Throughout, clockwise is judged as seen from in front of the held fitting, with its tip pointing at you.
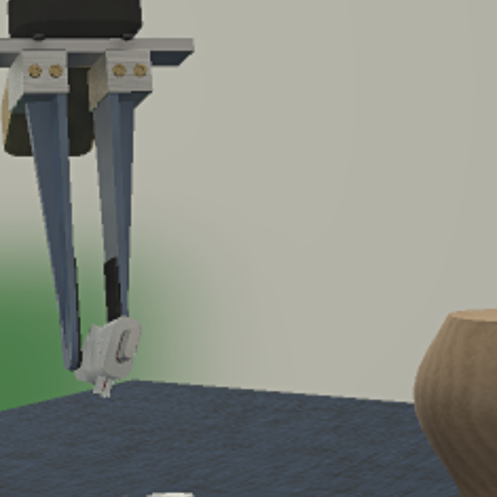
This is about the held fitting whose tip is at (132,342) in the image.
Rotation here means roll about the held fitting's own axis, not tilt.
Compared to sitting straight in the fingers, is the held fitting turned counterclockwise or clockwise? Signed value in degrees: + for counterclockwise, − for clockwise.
-20
